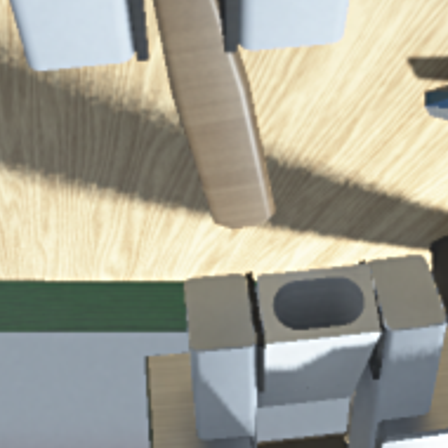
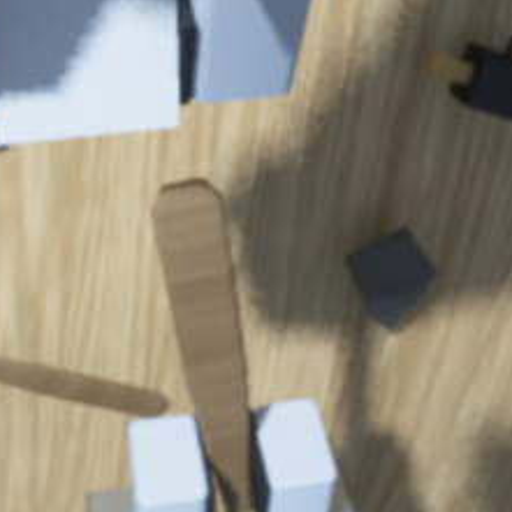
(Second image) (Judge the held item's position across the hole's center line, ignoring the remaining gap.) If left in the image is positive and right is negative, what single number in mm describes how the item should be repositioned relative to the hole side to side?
+14.0 mm

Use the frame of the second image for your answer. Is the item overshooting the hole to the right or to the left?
right

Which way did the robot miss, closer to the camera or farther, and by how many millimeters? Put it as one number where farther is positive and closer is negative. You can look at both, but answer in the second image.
+10.6 mm

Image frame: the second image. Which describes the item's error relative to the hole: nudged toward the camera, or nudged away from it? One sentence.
It's nudged away from the camera.

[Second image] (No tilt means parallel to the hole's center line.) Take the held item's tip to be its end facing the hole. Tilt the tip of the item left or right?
Right

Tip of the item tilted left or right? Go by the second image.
Left
